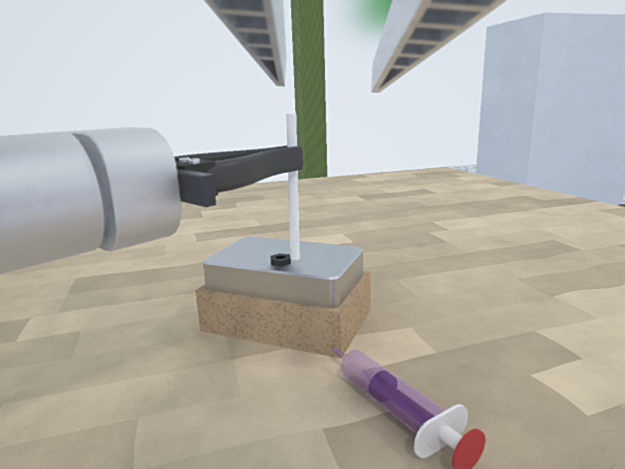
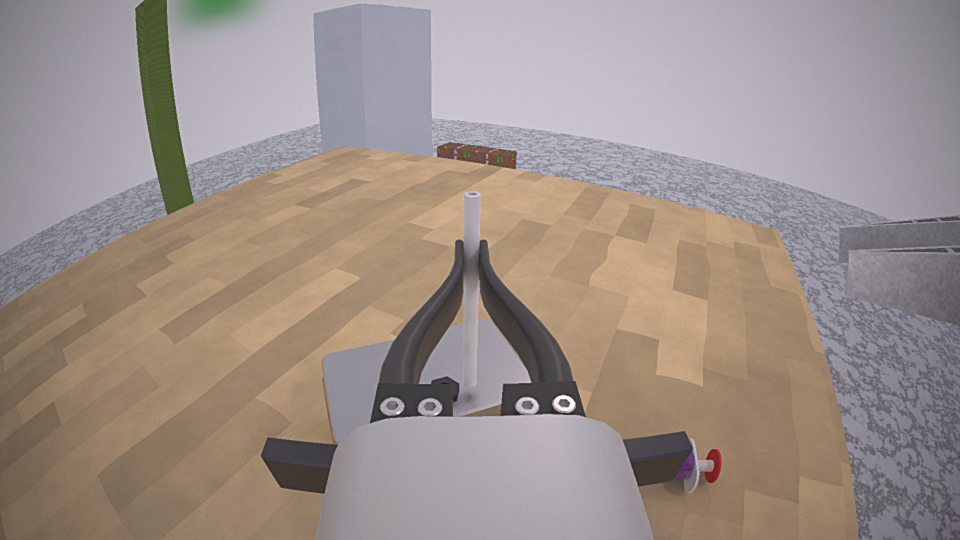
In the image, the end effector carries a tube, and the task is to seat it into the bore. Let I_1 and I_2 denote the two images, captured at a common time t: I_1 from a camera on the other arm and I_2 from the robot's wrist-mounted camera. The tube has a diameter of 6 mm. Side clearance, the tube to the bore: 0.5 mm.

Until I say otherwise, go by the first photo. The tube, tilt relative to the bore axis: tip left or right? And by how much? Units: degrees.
Left, 1°

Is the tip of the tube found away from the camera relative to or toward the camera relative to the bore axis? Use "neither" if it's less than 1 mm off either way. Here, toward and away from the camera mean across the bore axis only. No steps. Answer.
Toward

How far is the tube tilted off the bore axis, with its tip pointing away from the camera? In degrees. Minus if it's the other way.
-1
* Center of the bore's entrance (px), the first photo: (280, 256)
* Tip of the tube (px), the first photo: (295, 258)
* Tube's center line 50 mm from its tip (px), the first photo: (293, 182)
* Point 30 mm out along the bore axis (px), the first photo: (277, 213)
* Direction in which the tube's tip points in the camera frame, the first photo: [0.02, 0.96, 0.28]
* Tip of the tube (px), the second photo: (470, 382)
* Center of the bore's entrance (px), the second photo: (444, 387)
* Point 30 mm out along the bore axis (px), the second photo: (441, 339)
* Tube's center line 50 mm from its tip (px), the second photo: (470, 293)
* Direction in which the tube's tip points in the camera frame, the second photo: [-0.02, 0.88, 0.48]
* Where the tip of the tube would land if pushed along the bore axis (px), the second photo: (470, 384)
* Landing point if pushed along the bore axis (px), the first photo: (295, 260)
